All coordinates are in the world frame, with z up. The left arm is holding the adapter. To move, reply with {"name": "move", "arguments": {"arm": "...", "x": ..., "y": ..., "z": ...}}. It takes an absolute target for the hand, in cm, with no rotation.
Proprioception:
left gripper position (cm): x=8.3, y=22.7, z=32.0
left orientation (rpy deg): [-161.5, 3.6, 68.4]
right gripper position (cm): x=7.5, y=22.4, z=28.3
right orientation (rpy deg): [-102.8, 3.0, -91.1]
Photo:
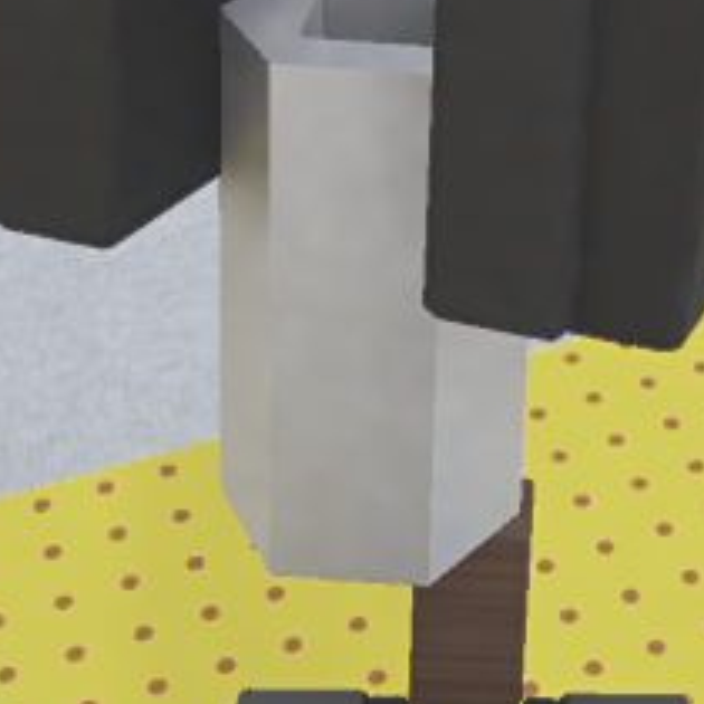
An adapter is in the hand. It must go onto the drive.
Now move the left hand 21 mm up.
{"name": "move", "arguments": {"arm": "left", "x": 8.3, "y": 22.7, "z": 34.1}}
